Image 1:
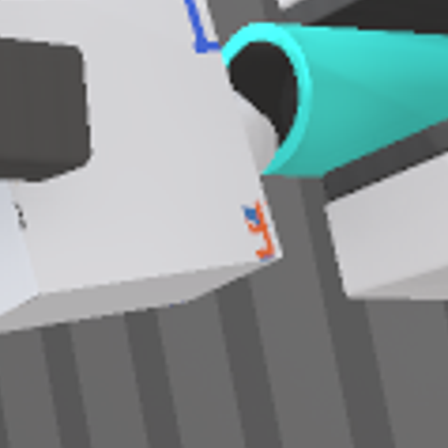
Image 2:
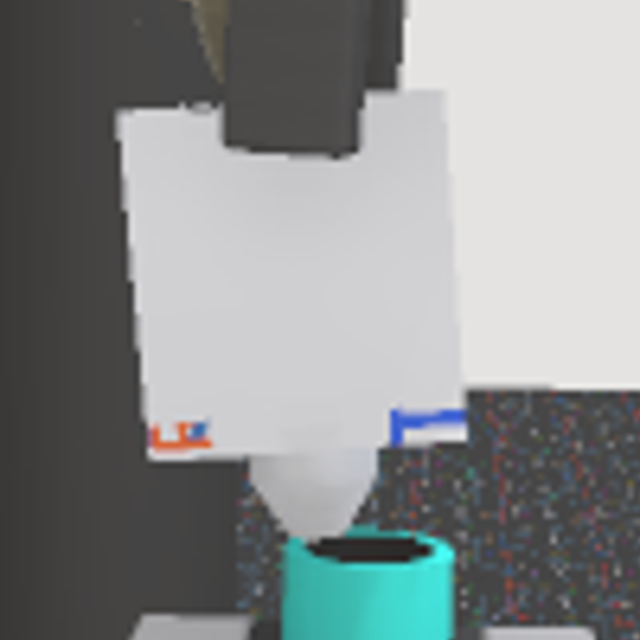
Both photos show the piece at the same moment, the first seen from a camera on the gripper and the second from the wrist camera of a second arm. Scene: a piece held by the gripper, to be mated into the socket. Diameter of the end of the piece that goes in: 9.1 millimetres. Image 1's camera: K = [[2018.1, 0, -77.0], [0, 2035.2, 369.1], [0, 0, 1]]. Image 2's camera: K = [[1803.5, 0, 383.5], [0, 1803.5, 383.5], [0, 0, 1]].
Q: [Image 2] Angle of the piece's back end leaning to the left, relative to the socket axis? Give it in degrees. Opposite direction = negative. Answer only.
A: 6
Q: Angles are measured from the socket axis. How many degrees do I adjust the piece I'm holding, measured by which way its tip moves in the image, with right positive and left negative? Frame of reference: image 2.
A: -6°
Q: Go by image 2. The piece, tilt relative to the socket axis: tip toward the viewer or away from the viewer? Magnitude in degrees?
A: 0°
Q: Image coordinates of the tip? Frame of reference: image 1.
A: [257, 141]
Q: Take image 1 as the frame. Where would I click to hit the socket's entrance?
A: [257, 99]
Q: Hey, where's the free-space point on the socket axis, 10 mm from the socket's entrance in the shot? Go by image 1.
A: [160, 95]
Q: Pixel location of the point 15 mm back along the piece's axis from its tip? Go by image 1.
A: [114, 156]
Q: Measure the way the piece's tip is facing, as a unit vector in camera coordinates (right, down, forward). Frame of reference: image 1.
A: [0.81, -0.14, 0.57]
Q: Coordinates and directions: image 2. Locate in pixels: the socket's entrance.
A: [368, 548]
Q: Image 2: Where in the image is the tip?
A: [318, 532]
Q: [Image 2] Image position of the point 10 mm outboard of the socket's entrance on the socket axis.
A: [373, 408]
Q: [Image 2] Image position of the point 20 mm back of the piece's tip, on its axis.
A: [296, 248]
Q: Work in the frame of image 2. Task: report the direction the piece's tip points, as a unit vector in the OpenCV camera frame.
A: [0.07, 0.99, 0.15]
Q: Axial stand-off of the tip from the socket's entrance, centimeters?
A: 0.1 cm
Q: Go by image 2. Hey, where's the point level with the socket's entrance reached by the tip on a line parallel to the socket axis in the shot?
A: [318, 546]
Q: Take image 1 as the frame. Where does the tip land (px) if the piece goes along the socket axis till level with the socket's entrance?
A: [267, 141]
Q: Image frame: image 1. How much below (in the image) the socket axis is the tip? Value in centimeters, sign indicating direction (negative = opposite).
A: 0.3
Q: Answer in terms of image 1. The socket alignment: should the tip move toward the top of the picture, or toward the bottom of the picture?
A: Up
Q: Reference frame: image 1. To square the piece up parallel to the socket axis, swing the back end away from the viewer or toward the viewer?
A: Away
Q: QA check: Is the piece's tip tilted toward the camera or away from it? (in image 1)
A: The tip is tilted 3° away from the camera.
